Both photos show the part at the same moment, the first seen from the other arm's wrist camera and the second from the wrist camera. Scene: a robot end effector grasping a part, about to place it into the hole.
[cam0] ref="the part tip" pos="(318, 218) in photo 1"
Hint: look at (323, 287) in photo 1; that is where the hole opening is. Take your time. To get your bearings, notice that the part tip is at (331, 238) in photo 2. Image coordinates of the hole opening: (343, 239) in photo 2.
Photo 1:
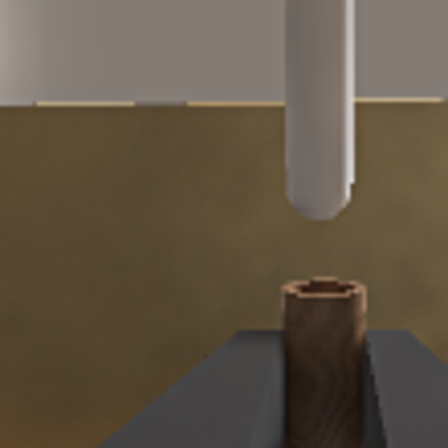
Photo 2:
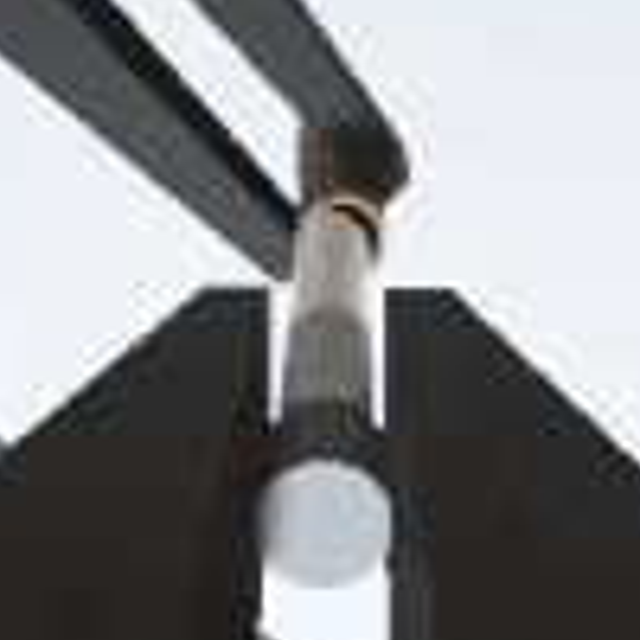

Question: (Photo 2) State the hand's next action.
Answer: Move the part 1 mm right and 3 mm away from the camera. Then slide it straight in.

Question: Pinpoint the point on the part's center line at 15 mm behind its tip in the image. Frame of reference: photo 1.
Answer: (318, 100)

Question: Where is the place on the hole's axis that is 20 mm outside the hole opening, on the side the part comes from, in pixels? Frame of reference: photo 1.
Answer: (323, 136)

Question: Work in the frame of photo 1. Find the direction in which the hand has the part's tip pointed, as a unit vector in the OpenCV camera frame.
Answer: [0.00, 0.94, 0.33]

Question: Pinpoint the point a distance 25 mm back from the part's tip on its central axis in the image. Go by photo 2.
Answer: (330, 294)

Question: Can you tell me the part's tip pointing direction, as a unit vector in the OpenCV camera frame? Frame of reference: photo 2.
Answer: [-0.03, -0.31, 0.95]

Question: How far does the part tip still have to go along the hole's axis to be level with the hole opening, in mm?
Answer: 10 mm

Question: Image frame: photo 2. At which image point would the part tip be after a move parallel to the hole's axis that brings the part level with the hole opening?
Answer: (329, 217)

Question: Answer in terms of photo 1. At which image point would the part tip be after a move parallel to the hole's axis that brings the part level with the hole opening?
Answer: (318, 292)
